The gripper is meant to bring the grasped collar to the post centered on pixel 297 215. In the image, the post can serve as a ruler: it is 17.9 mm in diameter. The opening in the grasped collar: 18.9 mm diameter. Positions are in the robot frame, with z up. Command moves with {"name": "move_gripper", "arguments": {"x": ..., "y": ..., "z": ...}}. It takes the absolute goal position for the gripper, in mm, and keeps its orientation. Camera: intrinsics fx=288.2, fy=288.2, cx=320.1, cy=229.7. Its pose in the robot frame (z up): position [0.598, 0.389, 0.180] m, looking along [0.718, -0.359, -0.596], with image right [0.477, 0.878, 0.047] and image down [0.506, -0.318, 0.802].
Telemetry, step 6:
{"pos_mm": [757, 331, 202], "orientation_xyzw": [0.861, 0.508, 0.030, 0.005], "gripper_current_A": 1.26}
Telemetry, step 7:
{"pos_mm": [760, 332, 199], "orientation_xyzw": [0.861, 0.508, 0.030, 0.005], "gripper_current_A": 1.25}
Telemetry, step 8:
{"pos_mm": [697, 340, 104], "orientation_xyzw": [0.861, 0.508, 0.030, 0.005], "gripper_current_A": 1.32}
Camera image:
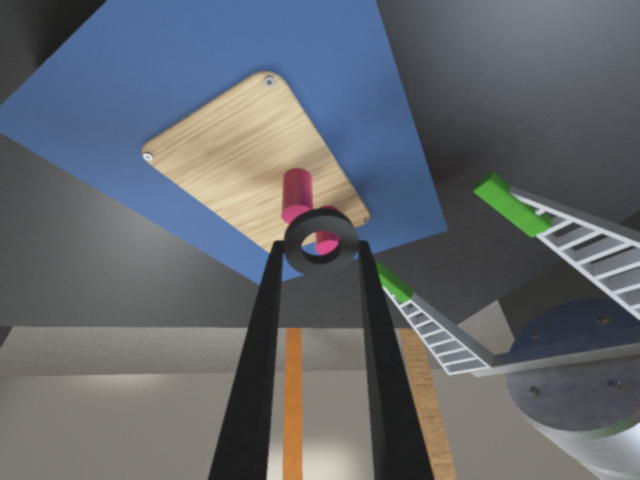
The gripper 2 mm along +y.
{"name": "move_gripper", "arguments": {"x": 697, "y": 342, "z": 104}}
